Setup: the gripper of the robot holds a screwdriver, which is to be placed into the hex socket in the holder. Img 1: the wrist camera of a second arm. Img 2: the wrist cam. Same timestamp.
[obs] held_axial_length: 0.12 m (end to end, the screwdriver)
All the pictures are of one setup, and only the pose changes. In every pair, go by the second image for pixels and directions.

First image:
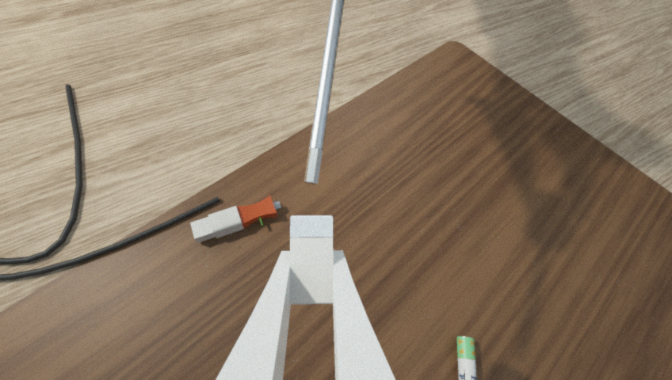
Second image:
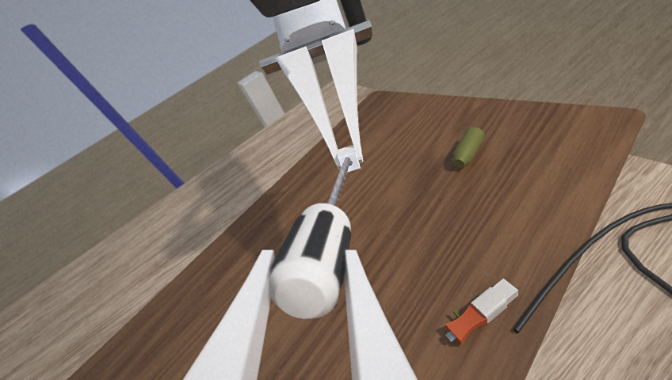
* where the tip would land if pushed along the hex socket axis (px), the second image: (347, 156)
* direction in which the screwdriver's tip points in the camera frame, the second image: [0.14, -0.39, 0.91]

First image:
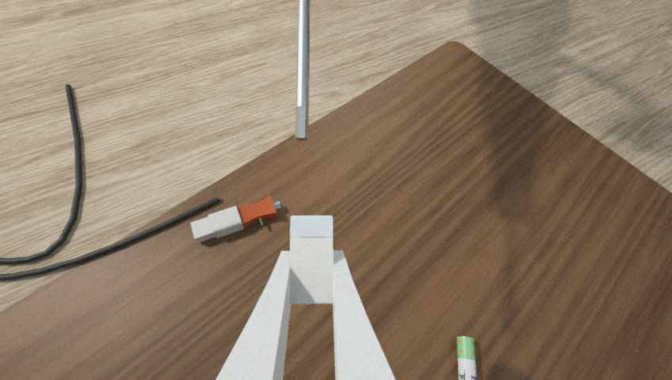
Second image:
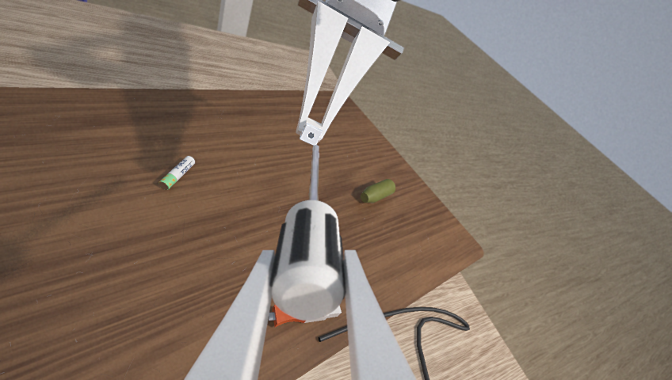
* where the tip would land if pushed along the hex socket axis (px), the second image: (315, 137)
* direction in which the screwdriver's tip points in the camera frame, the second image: [-0.04, -0.46, 0.89]

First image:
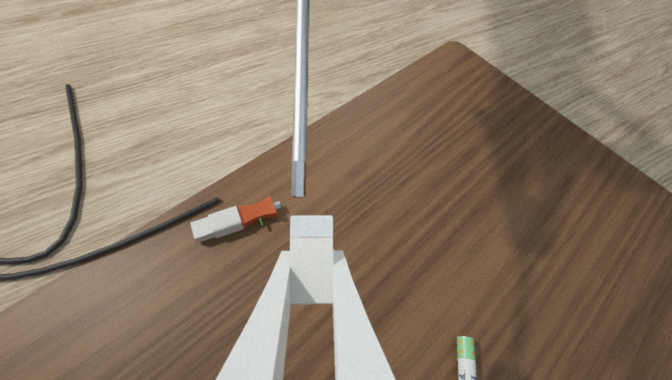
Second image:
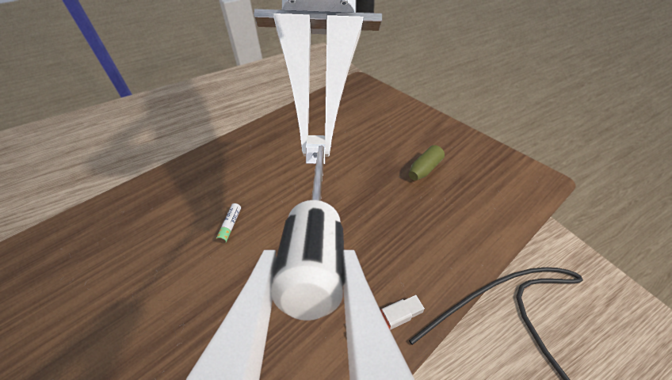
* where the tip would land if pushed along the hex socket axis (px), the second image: (321, 145)
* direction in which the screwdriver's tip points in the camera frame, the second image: [-0.01, -0.45, 0.89]

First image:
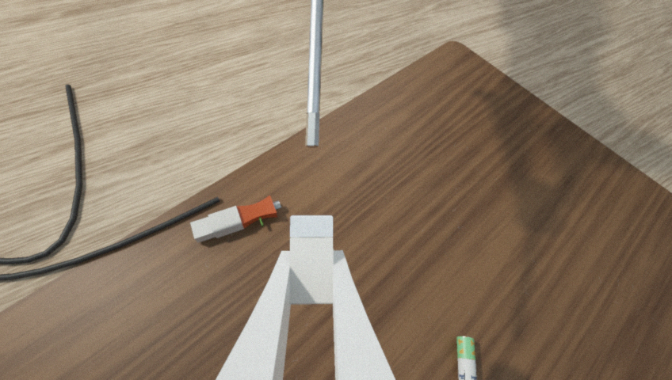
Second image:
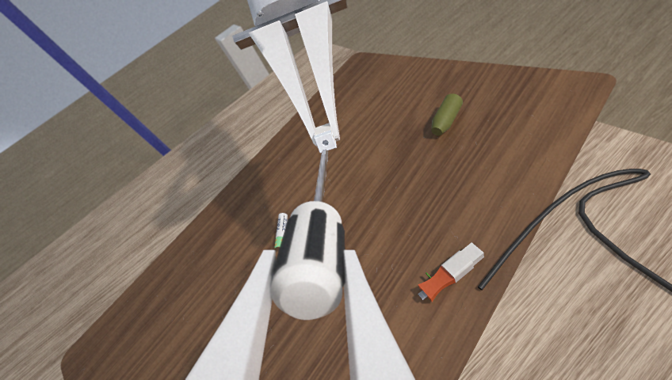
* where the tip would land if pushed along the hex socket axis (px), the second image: (324, 140)
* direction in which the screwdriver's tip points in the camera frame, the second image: [0.01, -0.43, 0.90]

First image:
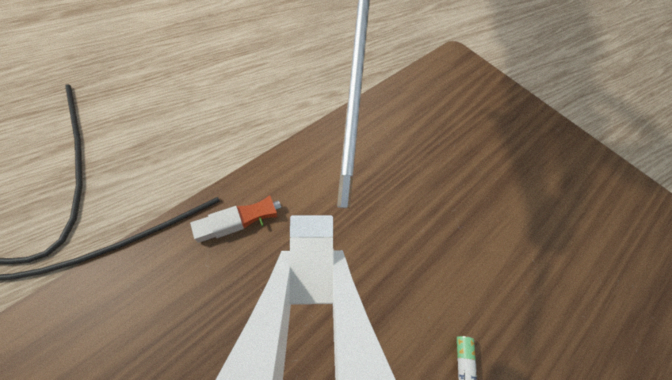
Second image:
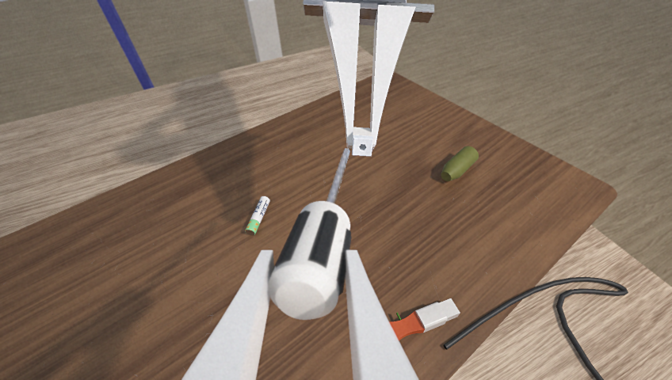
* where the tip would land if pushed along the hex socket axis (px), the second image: (346, 149)
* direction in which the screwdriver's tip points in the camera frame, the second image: [0.13, -0.44, 0.89]

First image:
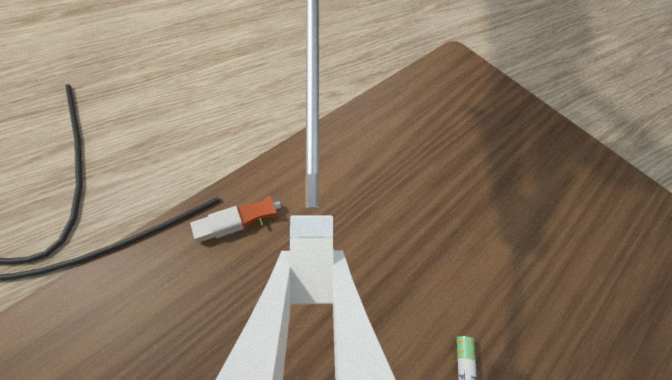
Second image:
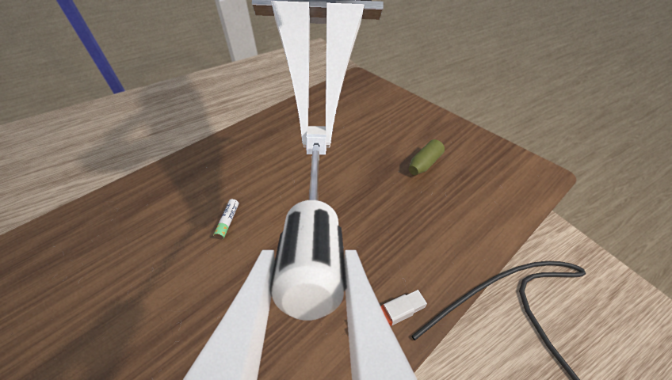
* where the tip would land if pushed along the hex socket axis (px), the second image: (316, 146)
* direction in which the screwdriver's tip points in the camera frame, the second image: [-0.04, -0.46, 0.89]
